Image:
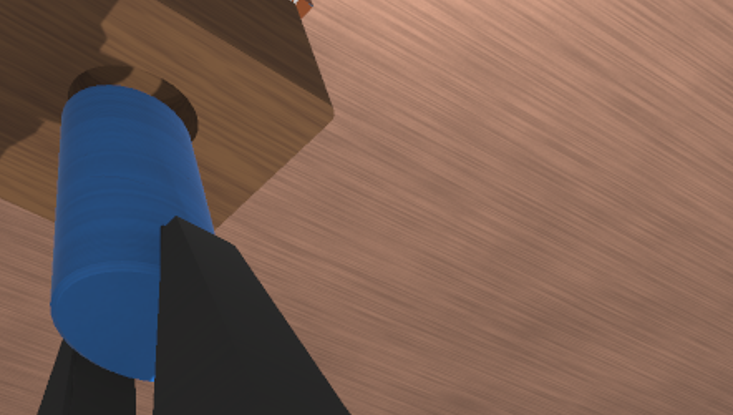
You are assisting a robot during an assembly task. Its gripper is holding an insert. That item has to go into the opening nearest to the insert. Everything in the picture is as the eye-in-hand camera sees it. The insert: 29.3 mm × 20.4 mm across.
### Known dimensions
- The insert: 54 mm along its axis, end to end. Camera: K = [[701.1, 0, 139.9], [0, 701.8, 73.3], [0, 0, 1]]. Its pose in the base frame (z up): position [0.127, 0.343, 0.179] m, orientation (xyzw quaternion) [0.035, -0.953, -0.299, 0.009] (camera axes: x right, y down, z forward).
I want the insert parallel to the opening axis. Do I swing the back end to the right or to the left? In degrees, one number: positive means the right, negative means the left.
-4
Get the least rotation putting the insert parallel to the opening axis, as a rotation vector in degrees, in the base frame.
[-9, 4, 0]
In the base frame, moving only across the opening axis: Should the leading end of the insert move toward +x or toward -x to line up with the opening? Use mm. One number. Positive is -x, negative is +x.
1.5
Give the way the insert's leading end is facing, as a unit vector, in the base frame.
[0.06, 0.16, -0.99]
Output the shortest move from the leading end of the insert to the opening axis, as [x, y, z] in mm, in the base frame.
[-1.5, 3.9, 0.0]
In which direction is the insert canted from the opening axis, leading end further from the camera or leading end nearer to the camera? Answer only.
Further
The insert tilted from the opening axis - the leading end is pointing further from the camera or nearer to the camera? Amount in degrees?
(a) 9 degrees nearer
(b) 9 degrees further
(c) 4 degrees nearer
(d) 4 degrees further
b
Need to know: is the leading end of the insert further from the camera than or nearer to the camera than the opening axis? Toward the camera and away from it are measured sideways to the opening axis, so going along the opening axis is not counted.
Nearer
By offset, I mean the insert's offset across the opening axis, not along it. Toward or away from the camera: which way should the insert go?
Away from the camera
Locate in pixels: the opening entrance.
[133, 113]
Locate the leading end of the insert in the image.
[127, 132]
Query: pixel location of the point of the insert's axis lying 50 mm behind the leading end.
[146, 311]
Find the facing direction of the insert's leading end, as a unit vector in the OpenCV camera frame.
[-0.07, -0.44, 0.90]
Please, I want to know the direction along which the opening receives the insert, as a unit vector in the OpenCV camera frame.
[0.00, -0.57, 0.82]
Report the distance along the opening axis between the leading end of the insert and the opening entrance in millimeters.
11.6 mm
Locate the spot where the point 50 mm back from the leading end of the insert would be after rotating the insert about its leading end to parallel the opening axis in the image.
[120, 347]
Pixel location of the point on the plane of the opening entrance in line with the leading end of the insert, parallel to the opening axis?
[128, 99]
